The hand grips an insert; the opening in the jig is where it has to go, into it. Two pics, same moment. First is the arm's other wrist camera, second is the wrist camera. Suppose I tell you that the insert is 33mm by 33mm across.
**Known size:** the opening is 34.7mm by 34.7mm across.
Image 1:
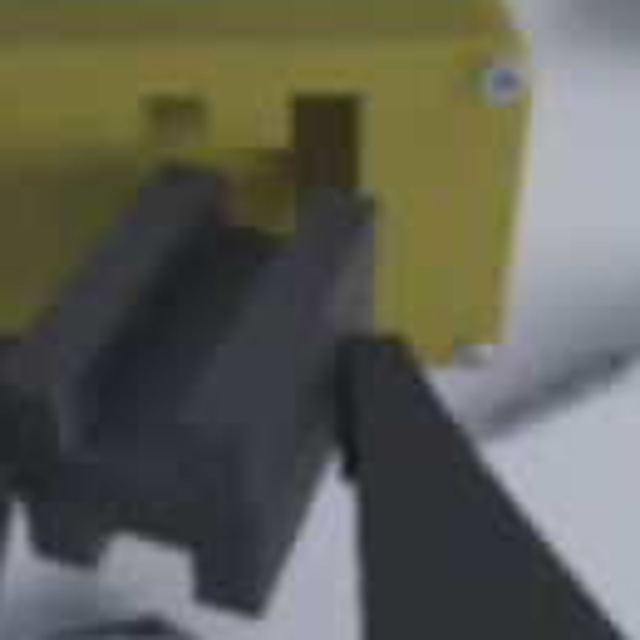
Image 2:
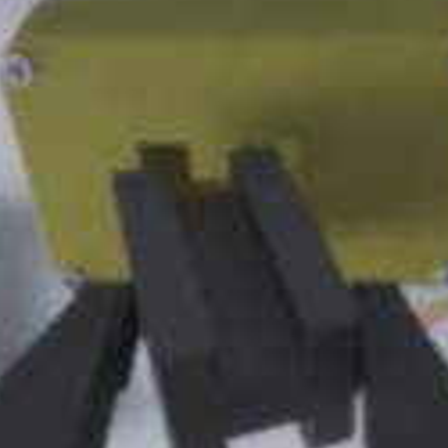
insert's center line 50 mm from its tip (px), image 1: (137, 492)
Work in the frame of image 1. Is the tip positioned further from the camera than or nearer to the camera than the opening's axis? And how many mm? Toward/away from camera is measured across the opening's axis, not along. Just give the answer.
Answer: further, 5.6 mm
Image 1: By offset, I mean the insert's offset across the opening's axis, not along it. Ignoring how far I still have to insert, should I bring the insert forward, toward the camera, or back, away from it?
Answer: I should bring it forward.
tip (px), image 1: (274, 263)
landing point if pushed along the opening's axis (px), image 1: (275, 219)
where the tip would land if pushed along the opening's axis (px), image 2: (205, 186)
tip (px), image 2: (199, 219)
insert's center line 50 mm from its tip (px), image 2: (263, 398)
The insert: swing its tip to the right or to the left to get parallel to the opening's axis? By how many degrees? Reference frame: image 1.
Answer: left, 18.7 degrees
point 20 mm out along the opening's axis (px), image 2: (215, 265)
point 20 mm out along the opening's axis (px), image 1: (248, 266)
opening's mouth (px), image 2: (224, 208)
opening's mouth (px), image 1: (252, 189)
